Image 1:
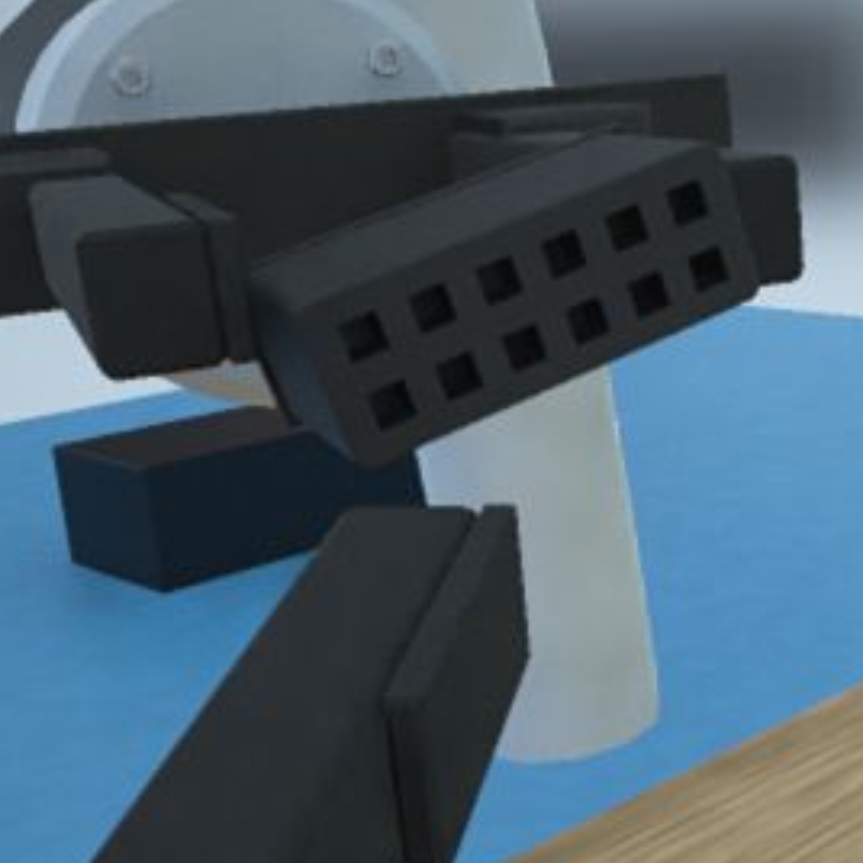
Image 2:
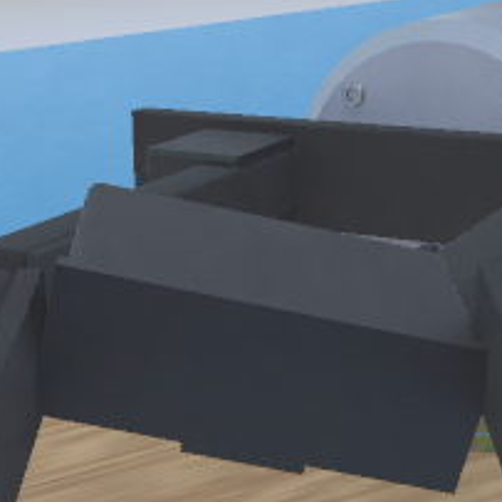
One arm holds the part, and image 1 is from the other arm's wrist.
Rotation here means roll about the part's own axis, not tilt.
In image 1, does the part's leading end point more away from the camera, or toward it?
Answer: toward
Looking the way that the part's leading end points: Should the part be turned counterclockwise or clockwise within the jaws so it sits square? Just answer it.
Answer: counterclockwise
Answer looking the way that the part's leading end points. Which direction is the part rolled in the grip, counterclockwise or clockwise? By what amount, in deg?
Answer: clockwise, 14 degrees
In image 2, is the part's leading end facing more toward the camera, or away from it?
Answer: away
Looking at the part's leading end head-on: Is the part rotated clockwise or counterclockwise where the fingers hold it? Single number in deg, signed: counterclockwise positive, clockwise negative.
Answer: 14
